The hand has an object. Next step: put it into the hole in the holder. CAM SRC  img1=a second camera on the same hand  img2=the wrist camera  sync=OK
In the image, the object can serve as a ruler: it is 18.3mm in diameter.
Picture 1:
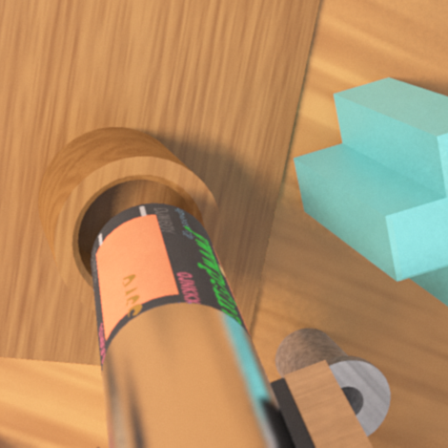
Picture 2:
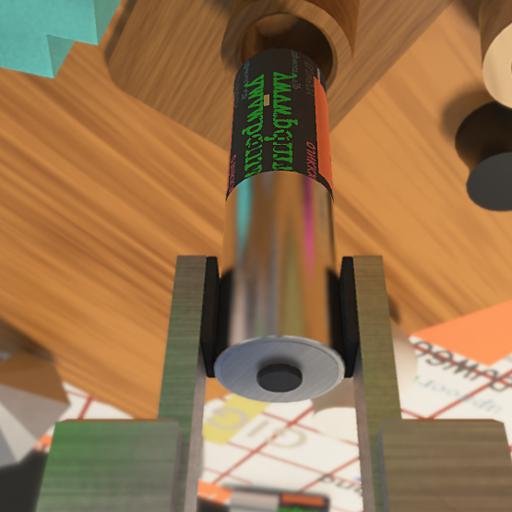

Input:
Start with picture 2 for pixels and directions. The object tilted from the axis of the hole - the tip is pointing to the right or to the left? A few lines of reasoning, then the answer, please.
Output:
Tip at (279, 89)
50 mm back along its center line: (279, 289)
If it were straight, that would be at (234, 288)
The difference has a component of 43.6 px to the right
At about 6.53 px/mm, that's 43.6 / 6.53 = 6.7 mm
Its tail end leans asin(6.7 / 50) = 8° that way, so its tip points to the left
Answer: left
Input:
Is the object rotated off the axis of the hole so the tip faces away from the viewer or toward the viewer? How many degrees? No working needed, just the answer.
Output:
away, 2°
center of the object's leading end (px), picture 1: (152, 259)
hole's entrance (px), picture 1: (139, 240)
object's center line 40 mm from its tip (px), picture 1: (187, 403)
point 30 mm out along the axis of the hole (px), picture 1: (187, 312)
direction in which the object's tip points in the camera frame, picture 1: [0.00, -0.32, 0.95]
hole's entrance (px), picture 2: (285, 62)
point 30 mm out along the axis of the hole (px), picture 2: (263, 160)
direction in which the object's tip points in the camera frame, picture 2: [0.00, -0.82, 0.57]
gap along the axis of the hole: 9.4 mm
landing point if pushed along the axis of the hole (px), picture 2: (285, 62)
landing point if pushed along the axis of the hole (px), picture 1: (139, 240)
